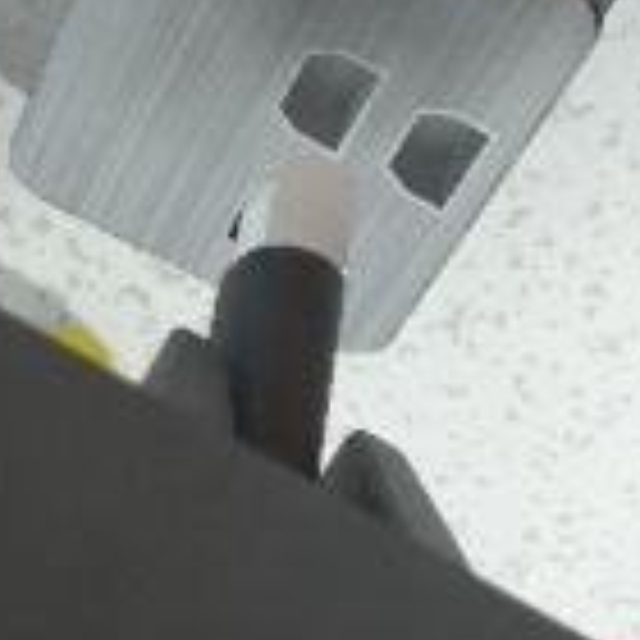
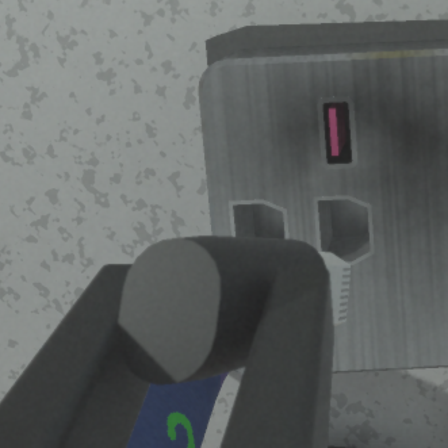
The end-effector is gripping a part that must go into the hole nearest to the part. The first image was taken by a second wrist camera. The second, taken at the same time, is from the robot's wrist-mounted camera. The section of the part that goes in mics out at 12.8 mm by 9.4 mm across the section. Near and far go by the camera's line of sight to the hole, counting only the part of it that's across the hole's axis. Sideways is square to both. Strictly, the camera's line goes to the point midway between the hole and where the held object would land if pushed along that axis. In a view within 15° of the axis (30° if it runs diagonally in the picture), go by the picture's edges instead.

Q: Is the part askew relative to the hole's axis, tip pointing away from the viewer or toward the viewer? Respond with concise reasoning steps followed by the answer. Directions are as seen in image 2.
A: Tip at [322, 291]
30 mm back along its center line: [239, 301]
If it were straight, that would be at [285, 394]
The difference has a component of 61.5 px toward the viewer
At about 7.09 px/mm, that's 61.5 / 7.09 = 8.7 mm
Its tail end leans asin(8.7 / 30) = 17° that way, so its tip points away from the viewer
So: Away
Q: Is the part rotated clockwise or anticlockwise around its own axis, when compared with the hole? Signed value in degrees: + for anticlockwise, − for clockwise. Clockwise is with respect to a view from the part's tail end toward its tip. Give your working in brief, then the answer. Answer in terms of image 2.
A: Across its tip, its midline runs from [318, 331] to [325, 252]
Matched to the hole, that would run from [320, 331] to [323, 252]
So it's rolled about 4° clockwise
So: -4
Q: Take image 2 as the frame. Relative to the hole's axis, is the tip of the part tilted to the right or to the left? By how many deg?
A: 19° right
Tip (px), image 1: [299, 184]
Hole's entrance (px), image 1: [326, 98]
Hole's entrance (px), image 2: [344, 230]
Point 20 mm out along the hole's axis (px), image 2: [329, 273]
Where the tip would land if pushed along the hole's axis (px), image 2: [344, 230]
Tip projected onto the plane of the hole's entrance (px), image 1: [326, 98]
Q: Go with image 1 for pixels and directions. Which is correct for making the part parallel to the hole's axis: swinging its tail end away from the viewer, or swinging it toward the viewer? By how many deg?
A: 25° toward
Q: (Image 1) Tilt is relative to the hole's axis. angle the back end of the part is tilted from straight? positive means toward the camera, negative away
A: -25°
